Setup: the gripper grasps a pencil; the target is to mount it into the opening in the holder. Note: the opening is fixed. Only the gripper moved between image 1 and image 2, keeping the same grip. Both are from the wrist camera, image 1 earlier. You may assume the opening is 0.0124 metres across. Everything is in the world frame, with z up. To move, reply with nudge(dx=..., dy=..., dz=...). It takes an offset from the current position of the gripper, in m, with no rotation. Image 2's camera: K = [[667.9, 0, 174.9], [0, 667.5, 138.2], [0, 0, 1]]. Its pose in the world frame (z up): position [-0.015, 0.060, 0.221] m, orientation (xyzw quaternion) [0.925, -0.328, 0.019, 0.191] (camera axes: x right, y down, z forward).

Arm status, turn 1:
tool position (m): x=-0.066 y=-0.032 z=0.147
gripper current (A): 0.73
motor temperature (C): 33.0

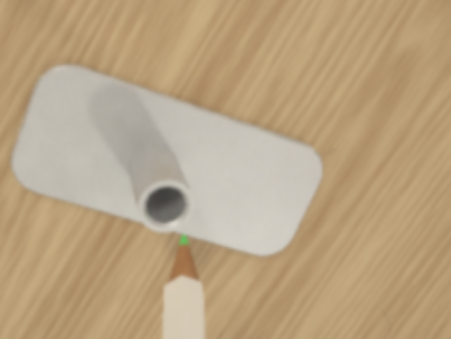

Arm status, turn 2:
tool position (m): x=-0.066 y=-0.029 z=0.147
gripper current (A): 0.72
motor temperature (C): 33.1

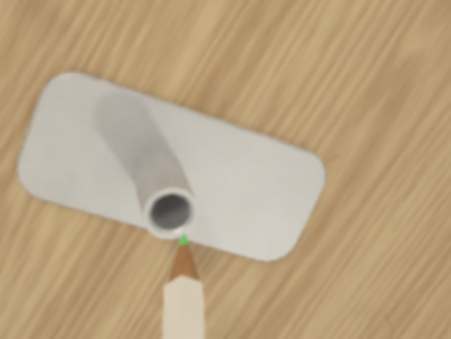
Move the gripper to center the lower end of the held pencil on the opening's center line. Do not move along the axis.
nudge(dx=-0.003, dy=-0.003, dz=0.000)

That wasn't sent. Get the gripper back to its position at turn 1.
nudge(dx=0.000, dy=-0.003, dz=0.000)

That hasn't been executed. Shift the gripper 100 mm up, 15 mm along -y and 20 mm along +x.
nudge(dx=0.020, dy=-0.015, dz=0.100)
